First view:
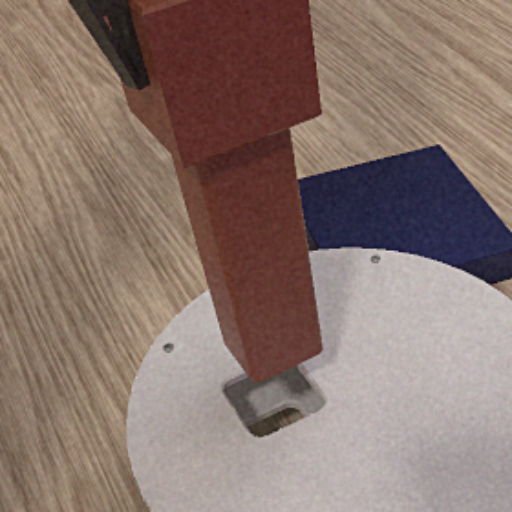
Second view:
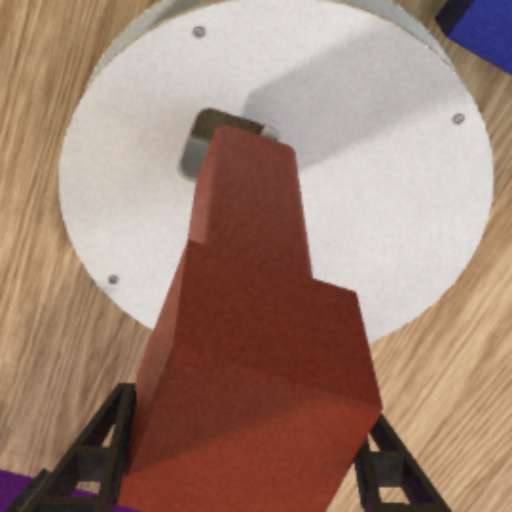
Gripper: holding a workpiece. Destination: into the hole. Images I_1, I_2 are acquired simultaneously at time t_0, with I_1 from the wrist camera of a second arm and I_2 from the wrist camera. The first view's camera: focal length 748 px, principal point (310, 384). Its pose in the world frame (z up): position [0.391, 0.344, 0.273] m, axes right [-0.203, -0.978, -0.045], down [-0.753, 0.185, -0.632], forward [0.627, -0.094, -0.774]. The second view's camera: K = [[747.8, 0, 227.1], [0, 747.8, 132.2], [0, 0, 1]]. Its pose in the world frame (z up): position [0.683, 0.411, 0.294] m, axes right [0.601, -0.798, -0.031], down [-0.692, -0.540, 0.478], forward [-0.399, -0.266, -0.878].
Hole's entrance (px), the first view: (273, 393)
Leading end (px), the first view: (272, 344)
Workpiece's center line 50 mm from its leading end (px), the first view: (247, 229)
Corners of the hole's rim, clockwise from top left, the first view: (218, 382), (289, 351), (329, 403), (255, 439)
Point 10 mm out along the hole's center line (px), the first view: (270, 376)
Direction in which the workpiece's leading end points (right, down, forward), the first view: [0.12, 0.68, 0.72]
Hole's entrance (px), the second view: (227, 153)
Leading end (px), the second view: (244, 171)
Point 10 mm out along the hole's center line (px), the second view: (227, 167)
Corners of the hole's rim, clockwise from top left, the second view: (201, 106), (281, 131), (252, 198), (176, 174)
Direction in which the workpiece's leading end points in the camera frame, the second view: [0.03, -0.38, 0.92]
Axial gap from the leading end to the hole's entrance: 18.9 mm
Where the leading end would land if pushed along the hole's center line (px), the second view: (245, 144)
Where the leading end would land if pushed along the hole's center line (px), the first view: (277, 377)
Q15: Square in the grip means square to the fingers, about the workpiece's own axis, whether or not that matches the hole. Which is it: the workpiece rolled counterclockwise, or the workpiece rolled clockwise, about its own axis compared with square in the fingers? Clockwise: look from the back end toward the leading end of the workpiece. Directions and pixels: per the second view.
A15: Clockwise
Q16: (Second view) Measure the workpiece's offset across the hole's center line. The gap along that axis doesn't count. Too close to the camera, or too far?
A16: Too close.
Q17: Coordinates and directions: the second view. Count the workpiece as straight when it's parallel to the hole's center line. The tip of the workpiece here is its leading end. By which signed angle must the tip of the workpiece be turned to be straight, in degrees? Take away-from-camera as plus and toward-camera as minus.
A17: -6°
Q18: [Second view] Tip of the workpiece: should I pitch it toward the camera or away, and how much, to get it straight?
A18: Toward, 6°
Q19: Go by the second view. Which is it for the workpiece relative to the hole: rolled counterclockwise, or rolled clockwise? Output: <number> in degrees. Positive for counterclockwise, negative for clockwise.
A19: 0
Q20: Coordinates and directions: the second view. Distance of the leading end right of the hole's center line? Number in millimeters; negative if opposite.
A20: 6.2
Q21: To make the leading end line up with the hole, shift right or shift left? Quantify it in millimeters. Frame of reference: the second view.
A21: Left, 6.2 mm
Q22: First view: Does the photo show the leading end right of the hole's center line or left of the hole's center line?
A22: Right
